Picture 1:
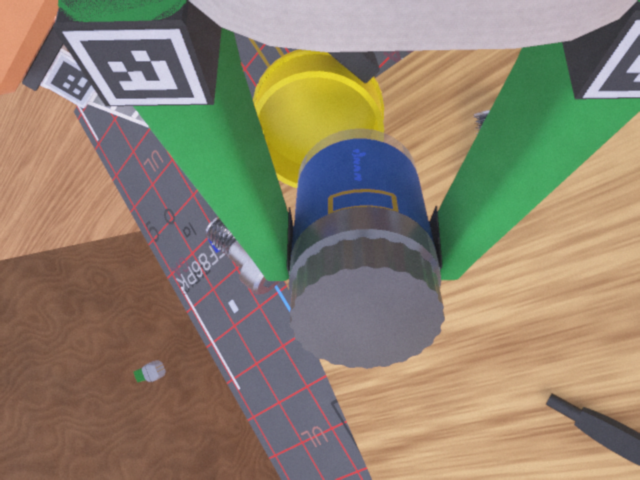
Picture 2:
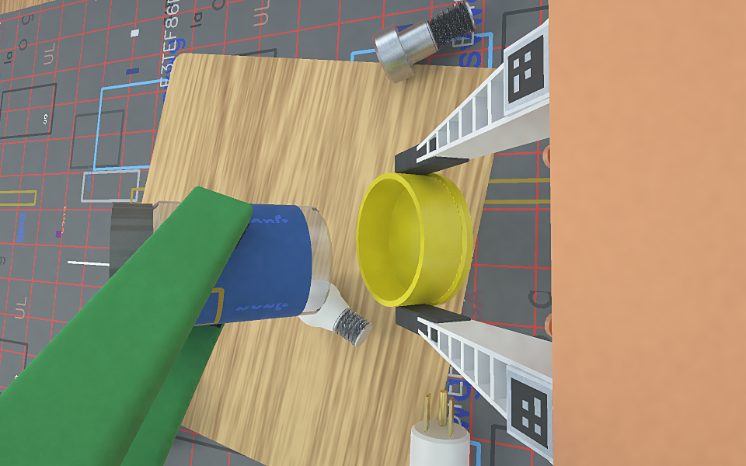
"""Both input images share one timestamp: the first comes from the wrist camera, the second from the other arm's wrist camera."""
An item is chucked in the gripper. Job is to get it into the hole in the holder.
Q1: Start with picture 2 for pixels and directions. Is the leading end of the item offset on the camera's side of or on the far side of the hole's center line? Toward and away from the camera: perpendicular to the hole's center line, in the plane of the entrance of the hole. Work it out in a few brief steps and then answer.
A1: Picture 2: leading end at [313, 259], hole at [385, 239]
Picture 1: leading end at [357, 179], hole at [317, 136]
Let g be the gap along the axis, d the offset away from picture 2's camera, and s the offset downward in picture 2
s ≈ 8.2 mm
In picture 2 it looks 31.6 mm out along the axis: 0.86 g + 0.5 d - 0.01 s = 31.6
In picture 1 it looks 16.9 mm across the axis (right is positive): 0.79 d + 0.61 s = 16.9
Solving: g = 28.1 mm, d = 15.1 mm
Answer: far side

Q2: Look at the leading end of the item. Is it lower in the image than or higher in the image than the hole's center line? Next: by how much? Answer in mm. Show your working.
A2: Leading end at [313, 259], hole at [385, 239]
Gap along the axis ≈ 28.0 mm
Pushed straight in, it lands at [369, 257]
Its miss has a component of 17.9 px down in the image
Scale that way ≈ 2.19 px/mm
Offset = 17.9 / 2.19 = 8.2 mm
Answer: lower, 8.2 mm
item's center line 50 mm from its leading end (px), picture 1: [362, 264]
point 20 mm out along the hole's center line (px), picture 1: [315, 160]
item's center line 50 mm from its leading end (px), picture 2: [189, 263]
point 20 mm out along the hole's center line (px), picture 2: [344, 239]
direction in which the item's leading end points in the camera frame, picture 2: [0.88, 0.00, 0.48]
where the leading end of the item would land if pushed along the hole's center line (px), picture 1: [354, 143]

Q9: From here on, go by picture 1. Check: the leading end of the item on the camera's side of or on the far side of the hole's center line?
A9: far side

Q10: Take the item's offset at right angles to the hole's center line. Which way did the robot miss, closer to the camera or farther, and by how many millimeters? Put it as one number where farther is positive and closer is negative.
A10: +4.0 mm

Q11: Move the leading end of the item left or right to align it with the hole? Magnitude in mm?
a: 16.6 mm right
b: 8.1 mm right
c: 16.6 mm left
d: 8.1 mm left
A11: c

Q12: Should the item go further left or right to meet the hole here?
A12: left
